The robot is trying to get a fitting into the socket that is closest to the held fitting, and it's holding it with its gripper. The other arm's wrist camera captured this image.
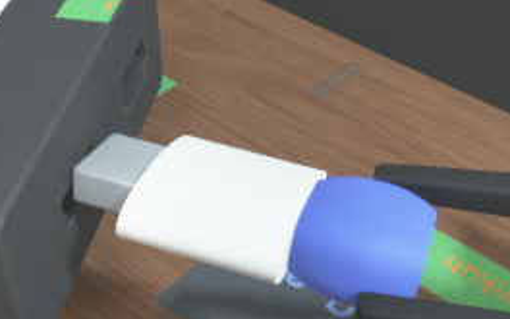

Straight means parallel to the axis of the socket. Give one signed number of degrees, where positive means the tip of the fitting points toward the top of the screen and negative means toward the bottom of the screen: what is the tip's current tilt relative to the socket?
7

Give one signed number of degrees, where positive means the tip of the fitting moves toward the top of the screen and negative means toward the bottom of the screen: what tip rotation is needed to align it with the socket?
-7

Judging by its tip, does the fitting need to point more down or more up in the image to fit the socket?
down

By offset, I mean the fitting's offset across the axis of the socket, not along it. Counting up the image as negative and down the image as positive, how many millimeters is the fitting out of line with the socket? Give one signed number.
-5.3 mm

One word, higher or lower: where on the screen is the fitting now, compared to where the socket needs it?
higher

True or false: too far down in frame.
False

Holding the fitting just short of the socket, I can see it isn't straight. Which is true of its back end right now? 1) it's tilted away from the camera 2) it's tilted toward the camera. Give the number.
2

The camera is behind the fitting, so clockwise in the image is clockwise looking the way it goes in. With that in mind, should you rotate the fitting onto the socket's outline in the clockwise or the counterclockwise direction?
Rotate it in the counterclockwise direction.

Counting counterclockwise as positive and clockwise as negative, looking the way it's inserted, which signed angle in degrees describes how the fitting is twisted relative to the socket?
-16°

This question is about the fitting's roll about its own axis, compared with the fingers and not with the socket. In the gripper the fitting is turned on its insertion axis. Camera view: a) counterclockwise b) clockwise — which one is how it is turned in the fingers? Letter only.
b
